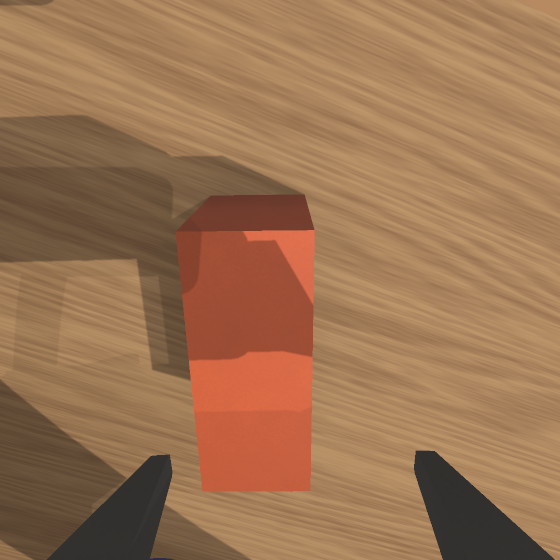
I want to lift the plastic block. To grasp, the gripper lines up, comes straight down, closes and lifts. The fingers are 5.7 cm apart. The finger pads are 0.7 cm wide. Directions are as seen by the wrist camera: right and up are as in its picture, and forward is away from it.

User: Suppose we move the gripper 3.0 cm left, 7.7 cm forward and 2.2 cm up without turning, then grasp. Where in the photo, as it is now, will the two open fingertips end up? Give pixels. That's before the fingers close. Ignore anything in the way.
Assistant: [146, 331] and [282, 328]

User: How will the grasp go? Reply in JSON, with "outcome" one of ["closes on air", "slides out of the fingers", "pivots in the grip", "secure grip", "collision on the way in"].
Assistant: {"outcome": "collision on the way in"}
